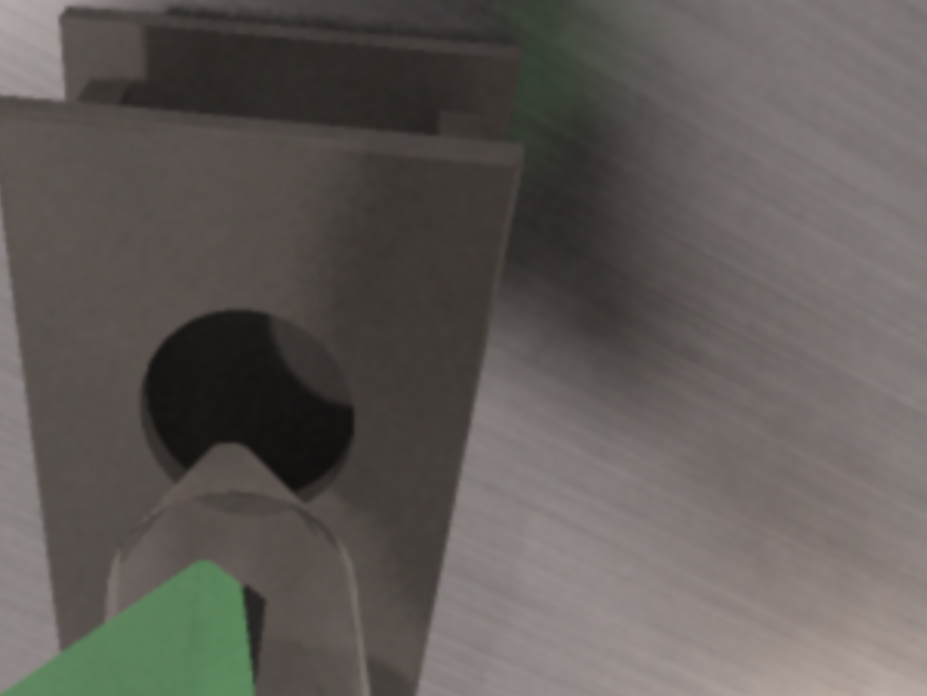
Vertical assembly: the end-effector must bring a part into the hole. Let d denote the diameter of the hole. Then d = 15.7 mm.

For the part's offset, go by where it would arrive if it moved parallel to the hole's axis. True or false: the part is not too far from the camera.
True
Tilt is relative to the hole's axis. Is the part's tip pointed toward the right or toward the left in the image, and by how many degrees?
Toward the left, 10°
